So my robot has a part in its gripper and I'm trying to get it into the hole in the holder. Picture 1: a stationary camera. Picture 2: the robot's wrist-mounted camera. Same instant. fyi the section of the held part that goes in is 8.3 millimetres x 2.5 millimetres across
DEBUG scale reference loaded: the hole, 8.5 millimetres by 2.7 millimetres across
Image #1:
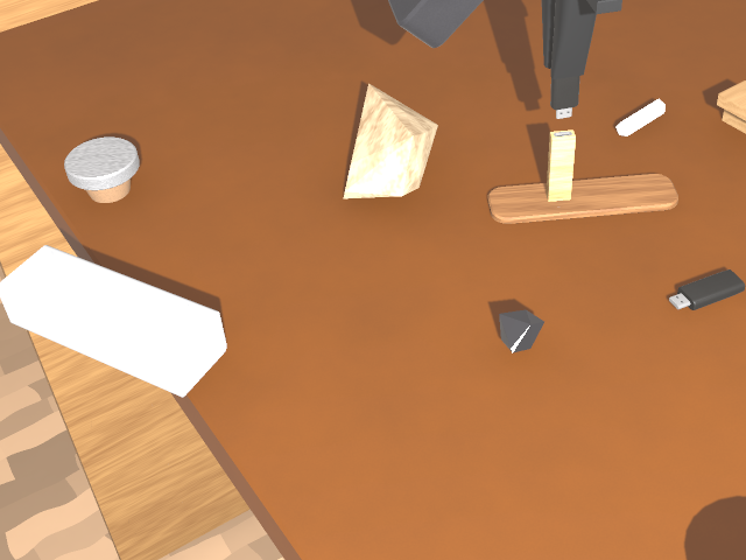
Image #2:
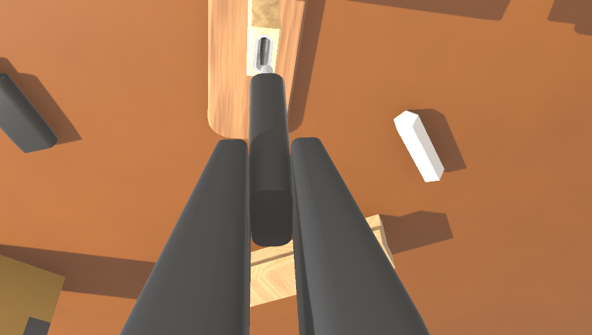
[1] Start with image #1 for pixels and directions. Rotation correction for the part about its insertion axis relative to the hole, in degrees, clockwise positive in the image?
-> +7
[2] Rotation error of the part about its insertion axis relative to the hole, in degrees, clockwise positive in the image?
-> -7
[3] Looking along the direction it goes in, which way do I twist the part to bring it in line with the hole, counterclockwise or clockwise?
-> Twist it 7° clockwise.
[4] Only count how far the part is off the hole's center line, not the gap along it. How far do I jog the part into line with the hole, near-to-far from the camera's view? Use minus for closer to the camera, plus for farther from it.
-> -0.7 mm
